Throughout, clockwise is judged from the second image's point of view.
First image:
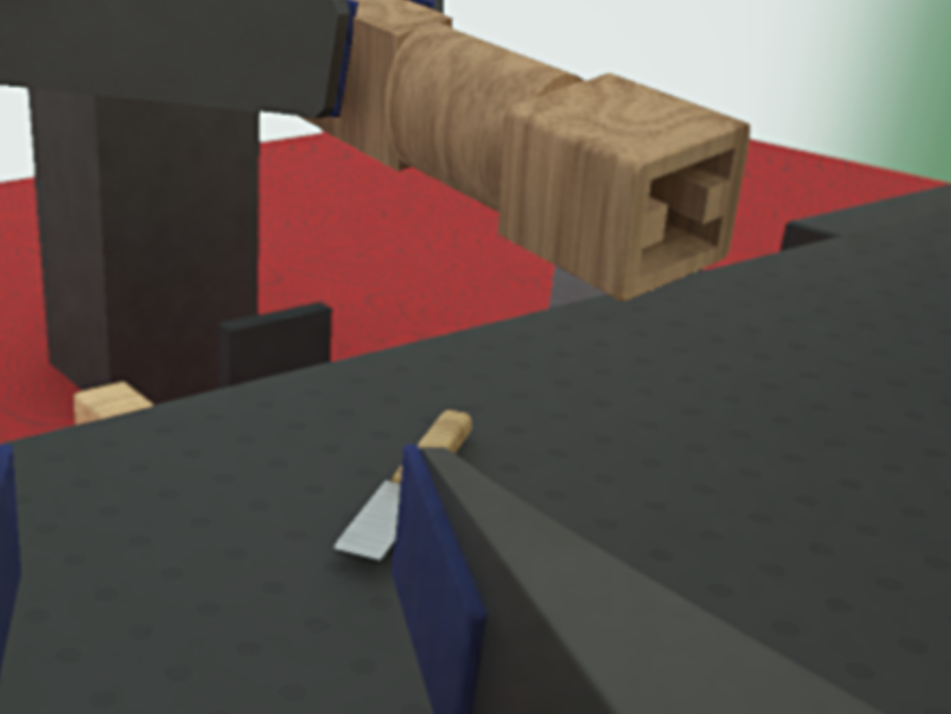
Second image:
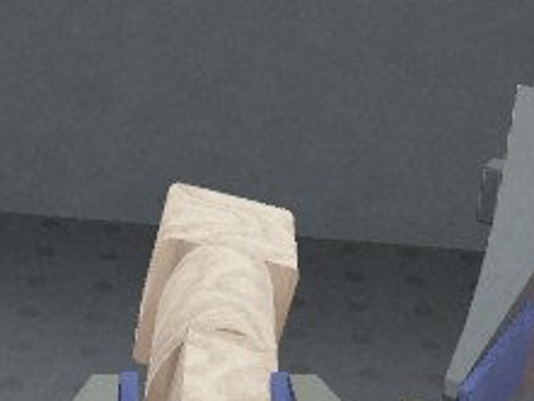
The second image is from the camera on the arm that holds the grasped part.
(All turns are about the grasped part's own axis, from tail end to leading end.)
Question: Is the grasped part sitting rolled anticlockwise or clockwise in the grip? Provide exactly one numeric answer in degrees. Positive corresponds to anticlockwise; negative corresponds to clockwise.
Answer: -14
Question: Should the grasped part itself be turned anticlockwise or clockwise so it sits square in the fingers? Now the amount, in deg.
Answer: anticlockwise, 14°
